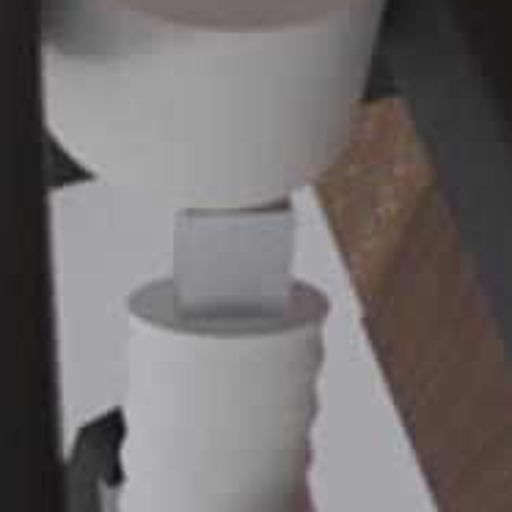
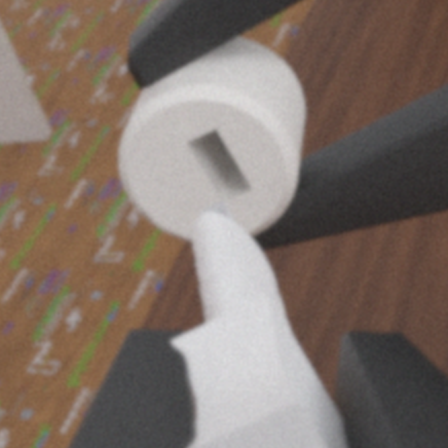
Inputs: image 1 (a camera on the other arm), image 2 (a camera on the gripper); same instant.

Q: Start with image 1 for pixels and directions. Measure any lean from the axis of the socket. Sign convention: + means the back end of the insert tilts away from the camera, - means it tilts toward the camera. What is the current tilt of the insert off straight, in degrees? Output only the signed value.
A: -13
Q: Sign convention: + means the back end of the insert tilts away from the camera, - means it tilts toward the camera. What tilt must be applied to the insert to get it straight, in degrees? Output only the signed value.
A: +13
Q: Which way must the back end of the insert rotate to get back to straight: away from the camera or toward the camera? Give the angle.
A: Away from the camera, 13°
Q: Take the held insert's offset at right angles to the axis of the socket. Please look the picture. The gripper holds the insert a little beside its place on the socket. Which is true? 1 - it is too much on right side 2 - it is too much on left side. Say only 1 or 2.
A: 1
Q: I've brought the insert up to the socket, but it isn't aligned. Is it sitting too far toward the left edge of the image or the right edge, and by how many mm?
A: The right edge, 4.7 mm
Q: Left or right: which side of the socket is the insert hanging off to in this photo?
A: right
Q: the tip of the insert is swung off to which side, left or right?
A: left
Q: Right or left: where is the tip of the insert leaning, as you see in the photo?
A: left
